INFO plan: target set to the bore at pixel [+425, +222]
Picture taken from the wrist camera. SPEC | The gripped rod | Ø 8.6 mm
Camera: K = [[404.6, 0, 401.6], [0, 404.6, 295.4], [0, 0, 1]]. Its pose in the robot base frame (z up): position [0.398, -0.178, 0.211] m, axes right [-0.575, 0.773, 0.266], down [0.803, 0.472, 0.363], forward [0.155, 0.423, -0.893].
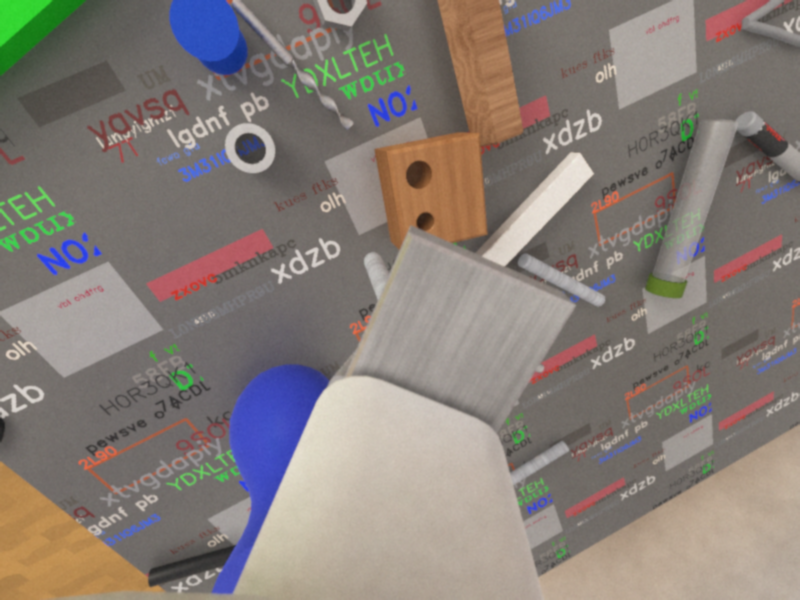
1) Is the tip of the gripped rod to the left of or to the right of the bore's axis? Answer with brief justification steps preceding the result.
Tip at (372, 261), bore at (425, 222)
Gap along the axis ≈ 1.4 mm
Pushed straight in, it lands at (372, 260)
Its miss has a component of 53.6 px to the left
Scale that way ≈ 2.03 px/mm
Offset = 53.6 / 2.03 = 26.4 mm
So: left
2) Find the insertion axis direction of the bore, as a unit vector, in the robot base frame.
[0.00, 0.00, -1.00]
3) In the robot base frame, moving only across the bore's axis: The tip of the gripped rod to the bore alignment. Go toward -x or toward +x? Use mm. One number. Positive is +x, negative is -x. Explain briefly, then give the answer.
Move to the right ≈ 26.3 mm, along [-0.60, 0.80, 0.00]
Move toward the bottom of the picture ≈ -16.8 mm, along [0.80, 0.60, 0.00]
x: 26.3 × -0.6 + -16.8 × 0.8 = -29.2 mm
So: -29.2
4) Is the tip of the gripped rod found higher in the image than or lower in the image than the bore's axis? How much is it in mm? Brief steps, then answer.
Tip at (372, 261), bore at (425, 222)
Gap along the axis ≈ 1.4 mm
Pushed straight in, it lands at (372, 260)
Its miss has a component of 34.5 px toward the bottom of the picture
Scale that way ≈ 2.05 px/mm
Offset = 34.5 / 2.05 = 16.8 mm
So: lower, 16.8 mm
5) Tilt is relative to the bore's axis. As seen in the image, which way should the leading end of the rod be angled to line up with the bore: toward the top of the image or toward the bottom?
bottom
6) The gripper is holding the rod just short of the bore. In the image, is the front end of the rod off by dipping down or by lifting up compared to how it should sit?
up
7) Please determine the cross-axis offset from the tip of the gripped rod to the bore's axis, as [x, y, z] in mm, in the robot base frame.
[-29.2, 11.1, 0.0]
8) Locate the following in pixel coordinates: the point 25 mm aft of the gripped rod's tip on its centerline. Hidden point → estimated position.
(381, 281)
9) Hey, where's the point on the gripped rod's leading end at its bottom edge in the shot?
(373, 269)
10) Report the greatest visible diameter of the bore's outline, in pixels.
19 px
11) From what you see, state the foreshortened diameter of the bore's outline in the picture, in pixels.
17 px
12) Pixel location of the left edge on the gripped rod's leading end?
(363, 261)
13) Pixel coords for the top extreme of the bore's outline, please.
(425, 212)
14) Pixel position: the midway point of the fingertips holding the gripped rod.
(396, 309)
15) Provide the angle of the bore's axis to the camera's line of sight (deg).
22°
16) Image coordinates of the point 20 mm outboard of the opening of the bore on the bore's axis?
(440, 231)
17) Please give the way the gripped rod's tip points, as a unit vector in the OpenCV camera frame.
[-0.21, -0.42, 0.88]
